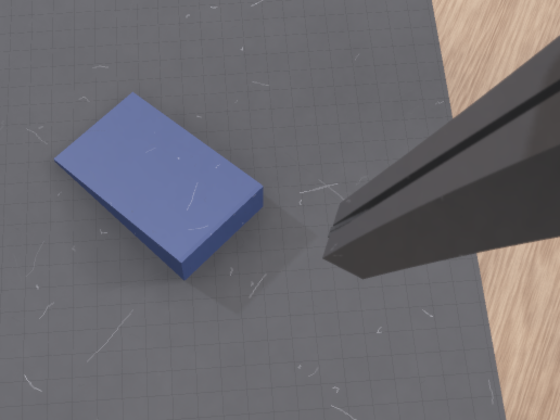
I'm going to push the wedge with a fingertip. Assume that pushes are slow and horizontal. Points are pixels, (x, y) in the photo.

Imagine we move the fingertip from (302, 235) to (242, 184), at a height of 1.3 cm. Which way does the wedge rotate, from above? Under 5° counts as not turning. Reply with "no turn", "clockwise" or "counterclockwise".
counterclockwise
